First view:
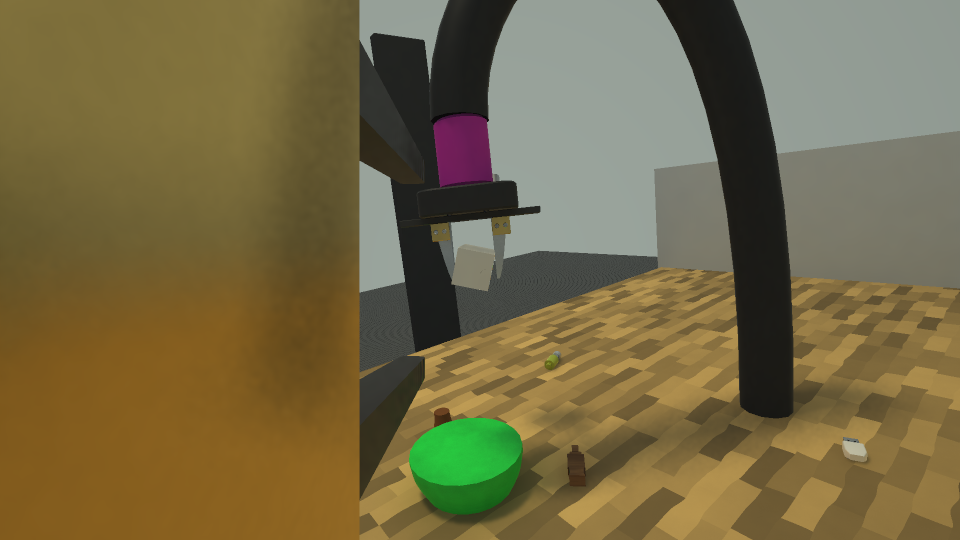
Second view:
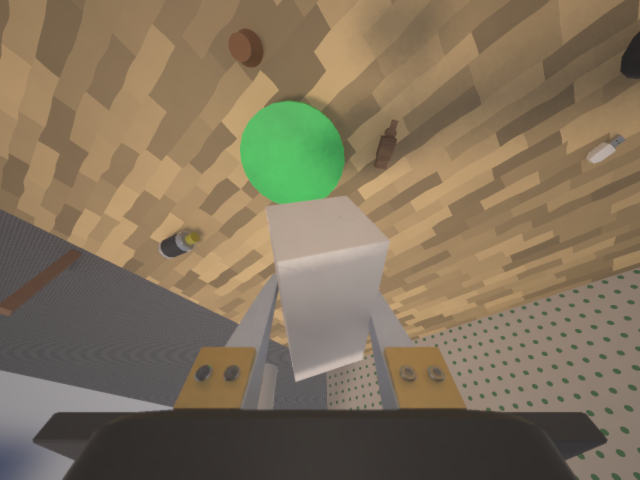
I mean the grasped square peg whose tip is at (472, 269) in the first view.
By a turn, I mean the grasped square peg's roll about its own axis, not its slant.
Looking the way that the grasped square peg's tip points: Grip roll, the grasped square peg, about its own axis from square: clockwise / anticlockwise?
Anticlockwise
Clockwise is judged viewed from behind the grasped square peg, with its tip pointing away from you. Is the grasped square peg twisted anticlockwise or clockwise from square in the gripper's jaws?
Anticlockwise
